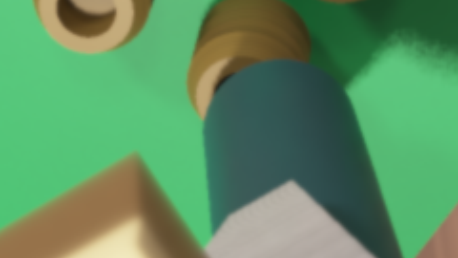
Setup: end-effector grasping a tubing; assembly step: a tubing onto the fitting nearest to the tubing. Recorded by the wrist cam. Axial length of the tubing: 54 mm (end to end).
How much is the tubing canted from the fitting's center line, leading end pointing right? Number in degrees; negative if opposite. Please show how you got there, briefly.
Leading end at (279, 130)
10 mm back along its center line: (287, 167)
If it were straight, that would be at (273, 176)
The difference has a component of 12.6 px right
At about 9.73 px/mm, that's 12.6 / 9.73 = 1.3 mm
Its rear end leans asin(1.3 / 10) = 7° that way, so its leading end points left
Answer: -7
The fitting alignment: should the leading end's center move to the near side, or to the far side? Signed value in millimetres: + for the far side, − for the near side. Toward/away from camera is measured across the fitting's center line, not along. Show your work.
Leading end at (279, 130), fitting at (243, 99)
Gap along the axis ≈ 3.8 mm
Pushed straight on, it lands at (282, 114)
Its miss has a component of 8.7 px to the far side
Scale that way ≈ 7.99 px/mm
Offset = 8.7 / 7.99 = 1.1 mm
Answer: -1.1
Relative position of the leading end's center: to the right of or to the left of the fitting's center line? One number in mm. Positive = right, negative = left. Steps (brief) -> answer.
Leading end at (279, 130), fitting at (243, 99)
Gap along the axis ≈ 3.8 mm
Pushed straight on, it lands at (282, 114)
Its miss has a component of 40.9 px right
Scale that way ≈ 9.05 px/mm
Offset = 40.9 / 9.05 = 4.5 mm
Answer: 4.5
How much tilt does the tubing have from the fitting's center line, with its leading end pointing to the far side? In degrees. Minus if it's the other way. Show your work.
Leading end at (279, 130)
10 mm back along its center line: (287, 167)
If it were straight, that would be at (273, 176)
The difference has a component of 9.9 px to the near side
At about 8.42 px/mm, that's 9.9 / 8.42 = 1.2 mm
Its rear end leans asin(1.2 / 10) = 7° that way, so its leading end points to the far side
Answer: 7
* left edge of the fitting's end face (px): (196, 91)
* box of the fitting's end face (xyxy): [196, 56, 290, 140]
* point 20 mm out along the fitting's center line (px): (225, 189)
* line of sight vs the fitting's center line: 27 degrees
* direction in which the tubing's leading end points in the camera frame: [0.03, -0.34, 0.94]
